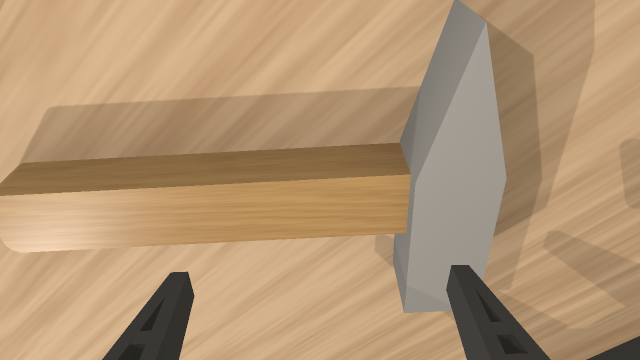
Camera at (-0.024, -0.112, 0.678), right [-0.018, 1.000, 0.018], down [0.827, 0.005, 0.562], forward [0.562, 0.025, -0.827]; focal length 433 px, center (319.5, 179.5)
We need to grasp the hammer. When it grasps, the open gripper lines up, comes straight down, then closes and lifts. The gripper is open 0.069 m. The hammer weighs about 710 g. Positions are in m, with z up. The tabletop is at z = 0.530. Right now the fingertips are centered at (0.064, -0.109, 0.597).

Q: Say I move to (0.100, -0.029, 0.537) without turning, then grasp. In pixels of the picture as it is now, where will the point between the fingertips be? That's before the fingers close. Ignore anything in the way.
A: (499, 233)

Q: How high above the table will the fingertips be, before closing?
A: 0.007 m

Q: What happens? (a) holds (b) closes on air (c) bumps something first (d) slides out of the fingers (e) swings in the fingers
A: c

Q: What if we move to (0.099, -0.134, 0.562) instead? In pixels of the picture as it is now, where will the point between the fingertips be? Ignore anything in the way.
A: (250, 274)
